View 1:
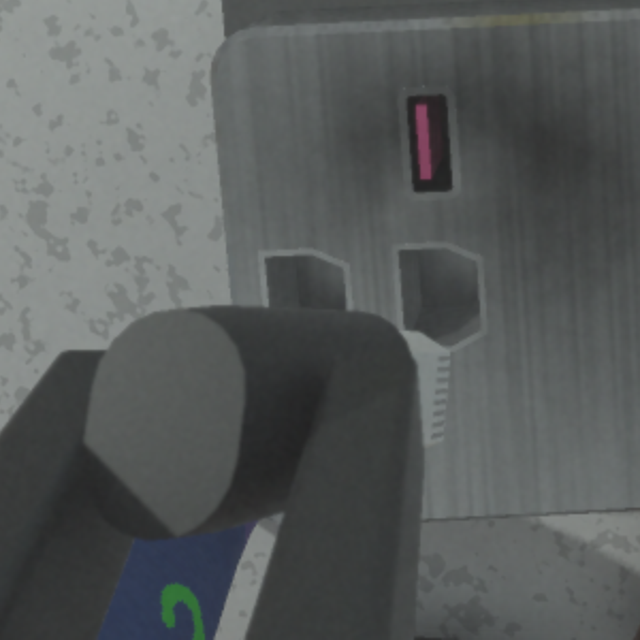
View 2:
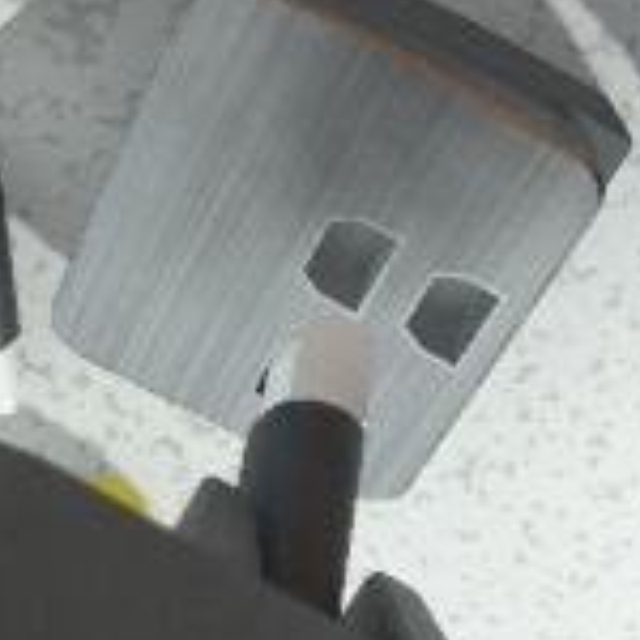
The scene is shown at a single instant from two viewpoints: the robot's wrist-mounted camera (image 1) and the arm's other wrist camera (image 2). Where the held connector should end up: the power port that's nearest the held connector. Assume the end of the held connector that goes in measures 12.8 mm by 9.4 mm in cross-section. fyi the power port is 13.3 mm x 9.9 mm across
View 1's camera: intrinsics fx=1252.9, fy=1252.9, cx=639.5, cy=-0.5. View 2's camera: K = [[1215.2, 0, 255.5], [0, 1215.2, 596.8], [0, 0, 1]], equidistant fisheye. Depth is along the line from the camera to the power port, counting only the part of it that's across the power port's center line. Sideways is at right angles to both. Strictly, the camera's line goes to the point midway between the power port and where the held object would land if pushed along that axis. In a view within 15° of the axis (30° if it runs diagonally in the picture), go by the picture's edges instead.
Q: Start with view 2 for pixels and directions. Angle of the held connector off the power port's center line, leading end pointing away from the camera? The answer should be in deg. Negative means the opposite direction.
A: -25
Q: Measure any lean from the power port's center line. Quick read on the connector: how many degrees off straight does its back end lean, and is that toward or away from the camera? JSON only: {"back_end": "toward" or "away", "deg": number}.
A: {"back_end": "away", "deg": 25}
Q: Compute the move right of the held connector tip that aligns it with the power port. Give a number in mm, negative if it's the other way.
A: 0
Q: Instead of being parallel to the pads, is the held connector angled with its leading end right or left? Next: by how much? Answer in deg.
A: 12 degrees left
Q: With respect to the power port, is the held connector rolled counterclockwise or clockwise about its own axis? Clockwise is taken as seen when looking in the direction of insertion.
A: Clockwise
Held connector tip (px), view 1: (405, 392)
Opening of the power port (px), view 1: (440, 297)
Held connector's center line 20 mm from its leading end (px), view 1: (326, 402)
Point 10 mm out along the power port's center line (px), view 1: (429, 328)
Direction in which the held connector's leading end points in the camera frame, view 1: [0.19, 0.25, 0.95]
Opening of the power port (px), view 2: (347, 262)
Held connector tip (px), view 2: (321, 343)
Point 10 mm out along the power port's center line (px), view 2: (338, 289)
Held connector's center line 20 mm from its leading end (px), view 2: (299, 477)
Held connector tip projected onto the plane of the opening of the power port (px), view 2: (347, 262)
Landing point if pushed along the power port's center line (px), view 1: (440, 297)
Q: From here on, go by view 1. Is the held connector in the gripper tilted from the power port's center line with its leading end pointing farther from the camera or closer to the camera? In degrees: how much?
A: 18 degrees farther
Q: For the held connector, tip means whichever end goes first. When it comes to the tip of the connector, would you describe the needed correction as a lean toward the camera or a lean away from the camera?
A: Toward
